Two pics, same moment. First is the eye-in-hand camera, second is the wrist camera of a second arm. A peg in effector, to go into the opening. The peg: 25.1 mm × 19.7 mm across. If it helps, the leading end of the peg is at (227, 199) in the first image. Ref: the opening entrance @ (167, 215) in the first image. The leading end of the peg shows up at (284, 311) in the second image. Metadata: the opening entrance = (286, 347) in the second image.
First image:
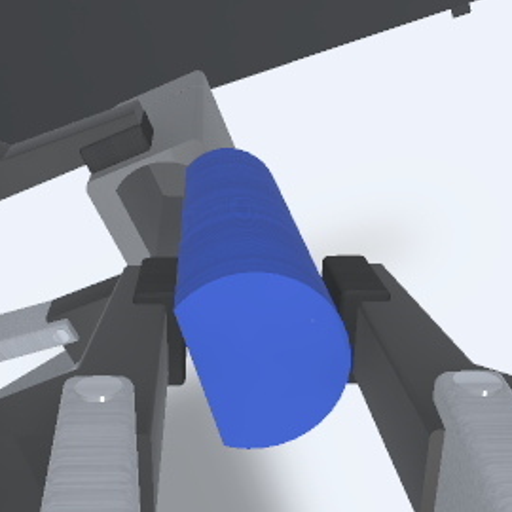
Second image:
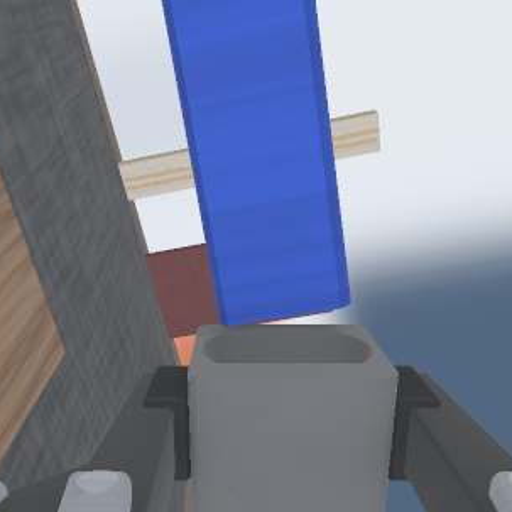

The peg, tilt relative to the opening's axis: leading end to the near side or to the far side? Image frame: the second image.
near side

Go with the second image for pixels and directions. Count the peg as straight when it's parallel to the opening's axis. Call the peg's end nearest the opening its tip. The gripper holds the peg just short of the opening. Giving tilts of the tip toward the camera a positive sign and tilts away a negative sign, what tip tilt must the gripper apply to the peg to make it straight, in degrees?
-4°
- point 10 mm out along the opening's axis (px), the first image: (165, 233)
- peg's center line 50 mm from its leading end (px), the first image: (236, 262)
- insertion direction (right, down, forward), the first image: [-0.01, -0.55, 0.83]
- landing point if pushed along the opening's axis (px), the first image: (226, 195)
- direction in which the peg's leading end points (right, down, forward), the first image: [-0.02, -0.39, 0.92]
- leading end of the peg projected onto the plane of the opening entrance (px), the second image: (284, 324)

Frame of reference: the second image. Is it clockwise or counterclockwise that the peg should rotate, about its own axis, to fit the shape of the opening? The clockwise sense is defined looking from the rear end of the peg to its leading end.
counterclockwise
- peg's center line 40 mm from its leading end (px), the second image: (250, 80)

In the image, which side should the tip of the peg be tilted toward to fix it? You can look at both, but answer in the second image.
Left

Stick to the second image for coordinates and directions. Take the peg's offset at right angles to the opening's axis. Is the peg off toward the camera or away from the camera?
away from the camera

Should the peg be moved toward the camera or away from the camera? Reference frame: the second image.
toward the camera
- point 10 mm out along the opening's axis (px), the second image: (288, 288)
